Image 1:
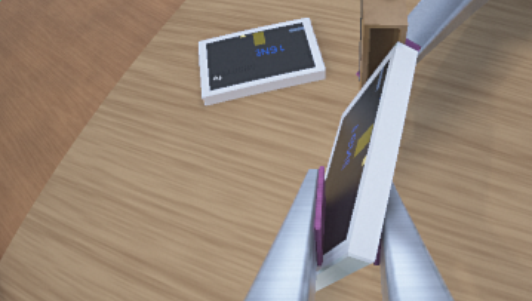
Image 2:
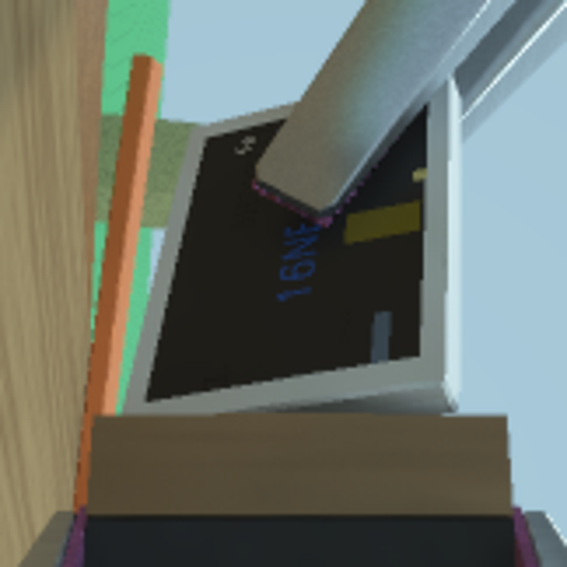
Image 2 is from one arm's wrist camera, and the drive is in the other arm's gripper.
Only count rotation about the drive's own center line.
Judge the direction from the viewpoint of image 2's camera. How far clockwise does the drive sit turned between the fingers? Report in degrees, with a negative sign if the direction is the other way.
-22
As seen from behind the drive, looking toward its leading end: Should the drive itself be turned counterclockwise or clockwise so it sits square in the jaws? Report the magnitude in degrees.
22° counterclockwise
